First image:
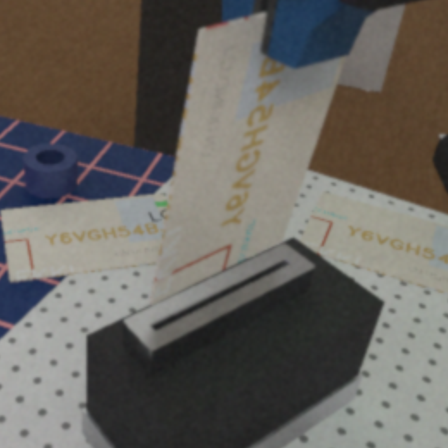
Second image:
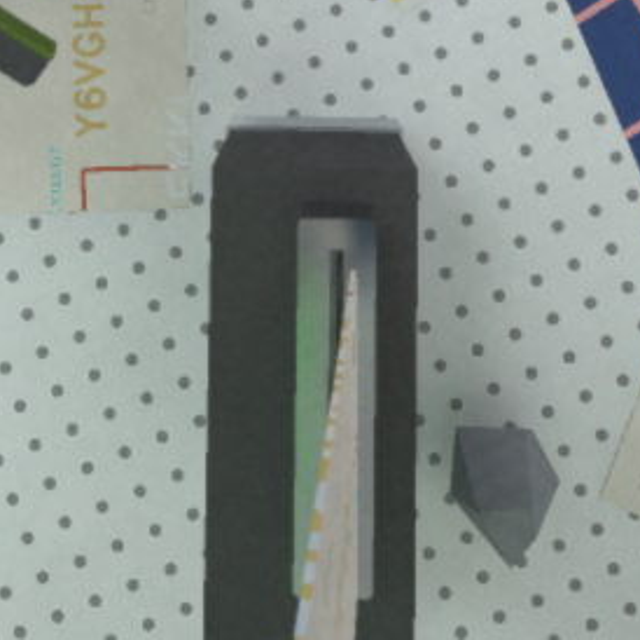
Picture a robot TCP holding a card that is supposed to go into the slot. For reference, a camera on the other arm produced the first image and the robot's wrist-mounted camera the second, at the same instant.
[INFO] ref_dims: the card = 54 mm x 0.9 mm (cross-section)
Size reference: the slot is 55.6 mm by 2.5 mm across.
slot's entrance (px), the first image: [224, 291]
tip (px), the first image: [220, 270]
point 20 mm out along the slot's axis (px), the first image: [232, 241]
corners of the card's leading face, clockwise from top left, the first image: [153, 301], [277, 240], [279, 242], [155, 303]
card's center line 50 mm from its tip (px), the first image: [256, 137]
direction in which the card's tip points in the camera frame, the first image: [-0.09, 0.75, 0.65]
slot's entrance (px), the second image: [335, 406]
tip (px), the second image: [354, 427]
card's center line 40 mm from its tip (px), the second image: [337, 607]
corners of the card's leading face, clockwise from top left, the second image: [351, 277], [356, 277], [357, 580], [352, 579]
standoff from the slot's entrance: 6.5 mm
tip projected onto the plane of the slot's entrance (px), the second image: [352, 407]
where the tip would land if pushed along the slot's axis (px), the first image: [217, 285]
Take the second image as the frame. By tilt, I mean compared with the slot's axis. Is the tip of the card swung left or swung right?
It's swung right.
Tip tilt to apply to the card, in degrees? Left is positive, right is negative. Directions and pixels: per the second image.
+6°
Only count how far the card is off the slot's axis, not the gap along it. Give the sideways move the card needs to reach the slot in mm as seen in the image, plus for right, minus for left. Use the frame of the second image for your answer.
-3.2 mm
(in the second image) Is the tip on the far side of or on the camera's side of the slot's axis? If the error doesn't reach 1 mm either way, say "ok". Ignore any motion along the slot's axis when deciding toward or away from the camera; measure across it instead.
ok
